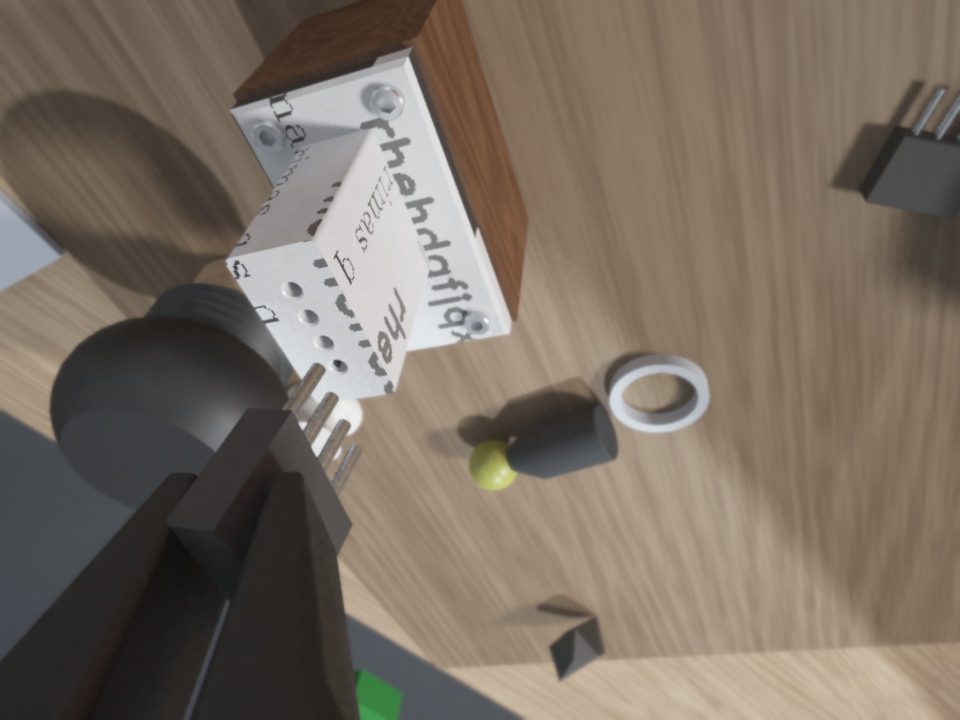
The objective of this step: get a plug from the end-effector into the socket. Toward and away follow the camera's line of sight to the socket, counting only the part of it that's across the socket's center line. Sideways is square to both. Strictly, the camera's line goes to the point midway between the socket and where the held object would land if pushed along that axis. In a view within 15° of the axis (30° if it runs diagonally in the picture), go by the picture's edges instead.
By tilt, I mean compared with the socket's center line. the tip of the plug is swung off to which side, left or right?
right

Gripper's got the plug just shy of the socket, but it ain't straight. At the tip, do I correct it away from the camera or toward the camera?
Away

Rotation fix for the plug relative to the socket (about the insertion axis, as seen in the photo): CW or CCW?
CCW

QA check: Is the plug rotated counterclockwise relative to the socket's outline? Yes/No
No

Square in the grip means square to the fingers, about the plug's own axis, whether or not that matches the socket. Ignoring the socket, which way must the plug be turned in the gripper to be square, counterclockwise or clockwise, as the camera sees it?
It must be turned clockwise in the gripper.

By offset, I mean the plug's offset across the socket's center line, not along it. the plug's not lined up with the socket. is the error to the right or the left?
to the right

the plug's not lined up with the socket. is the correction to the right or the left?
to the left

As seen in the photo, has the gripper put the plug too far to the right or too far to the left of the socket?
It has put it too far to the right.
